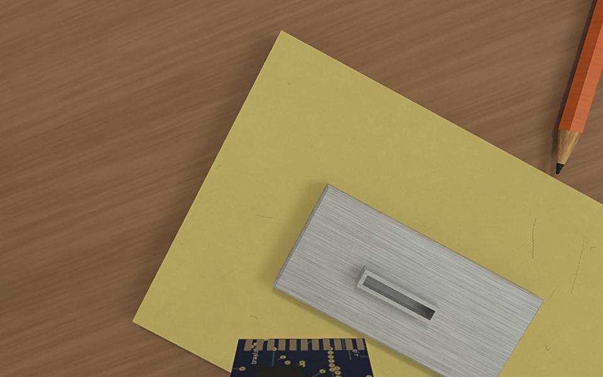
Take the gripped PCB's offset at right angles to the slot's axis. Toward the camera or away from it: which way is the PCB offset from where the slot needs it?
Toward

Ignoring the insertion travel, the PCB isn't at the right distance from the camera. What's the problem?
It's too close to the camera.

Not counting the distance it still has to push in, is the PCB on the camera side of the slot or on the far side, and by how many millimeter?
On the camera side, 21.7 mm.

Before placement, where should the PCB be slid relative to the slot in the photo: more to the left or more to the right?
It should be slid more to the right.

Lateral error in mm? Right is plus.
-24.7 mm

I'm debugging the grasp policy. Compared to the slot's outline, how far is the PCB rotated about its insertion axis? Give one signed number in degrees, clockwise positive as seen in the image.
-28.3°

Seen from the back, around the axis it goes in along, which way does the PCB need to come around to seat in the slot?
Clockwise

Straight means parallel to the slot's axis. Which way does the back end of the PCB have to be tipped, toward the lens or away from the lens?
Toward the lens
